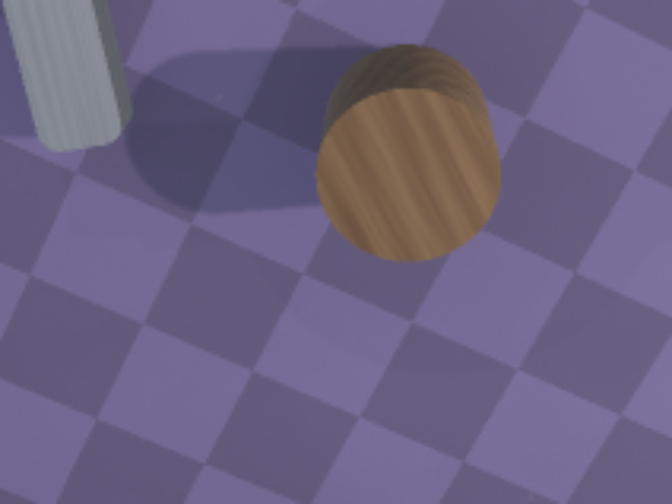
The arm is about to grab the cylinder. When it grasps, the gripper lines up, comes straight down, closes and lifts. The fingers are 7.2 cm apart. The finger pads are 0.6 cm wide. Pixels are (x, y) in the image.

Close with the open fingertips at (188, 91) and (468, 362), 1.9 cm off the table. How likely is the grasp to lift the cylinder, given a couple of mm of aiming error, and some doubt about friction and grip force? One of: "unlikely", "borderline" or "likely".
unlikely
